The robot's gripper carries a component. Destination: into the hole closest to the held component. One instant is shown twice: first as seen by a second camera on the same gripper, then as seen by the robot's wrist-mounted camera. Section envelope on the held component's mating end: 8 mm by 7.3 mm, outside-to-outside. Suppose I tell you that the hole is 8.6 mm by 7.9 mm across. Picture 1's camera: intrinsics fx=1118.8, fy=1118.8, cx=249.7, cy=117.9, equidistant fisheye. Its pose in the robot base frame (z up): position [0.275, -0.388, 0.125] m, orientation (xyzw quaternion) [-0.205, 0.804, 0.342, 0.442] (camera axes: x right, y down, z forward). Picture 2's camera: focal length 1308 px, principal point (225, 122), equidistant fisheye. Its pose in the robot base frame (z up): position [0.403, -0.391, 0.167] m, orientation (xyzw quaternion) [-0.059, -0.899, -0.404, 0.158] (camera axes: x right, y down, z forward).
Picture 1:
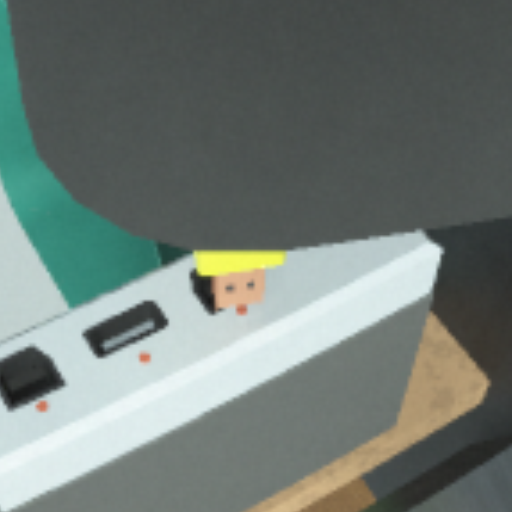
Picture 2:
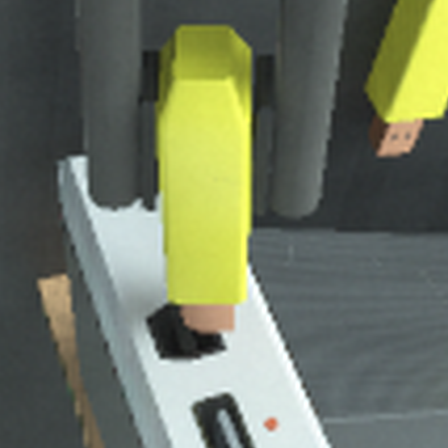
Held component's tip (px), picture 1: (236, 288)
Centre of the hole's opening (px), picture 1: (221, 282)
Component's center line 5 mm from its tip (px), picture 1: (236, 271)
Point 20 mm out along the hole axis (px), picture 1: (222, 212)
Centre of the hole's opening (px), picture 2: (184, 330)
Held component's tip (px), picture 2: (209, 310)
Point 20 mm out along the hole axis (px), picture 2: (183, 250)
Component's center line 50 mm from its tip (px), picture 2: (204, 74)
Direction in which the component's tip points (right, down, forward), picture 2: [0.00, 0.66, 0.75]
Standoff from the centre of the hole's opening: 3 mm
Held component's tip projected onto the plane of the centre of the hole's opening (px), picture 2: (208, 320)
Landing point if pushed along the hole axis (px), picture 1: (236, 297)
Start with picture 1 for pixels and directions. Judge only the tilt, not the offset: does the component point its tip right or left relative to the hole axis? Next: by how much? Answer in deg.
Right, 1°
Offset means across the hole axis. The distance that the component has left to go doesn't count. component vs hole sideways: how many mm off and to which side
3 mm, right
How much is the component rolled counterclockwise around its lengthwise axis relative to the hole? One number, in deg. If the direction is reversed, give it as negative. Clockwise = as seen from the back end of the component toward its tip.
-20
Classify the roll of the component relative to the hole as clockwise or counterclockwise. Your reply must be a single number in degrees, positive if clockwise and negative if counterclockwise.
20
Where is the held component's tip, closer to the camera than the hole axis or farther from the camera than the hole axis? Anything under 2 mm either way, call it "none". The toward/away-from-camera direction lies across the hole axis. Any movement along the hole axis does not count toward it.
Closer
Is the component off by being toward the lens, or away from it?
Toward the lens, 3 mm.
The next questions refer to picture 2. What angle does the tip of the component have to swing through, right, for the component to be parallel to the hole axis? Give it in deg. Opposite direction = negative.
-1
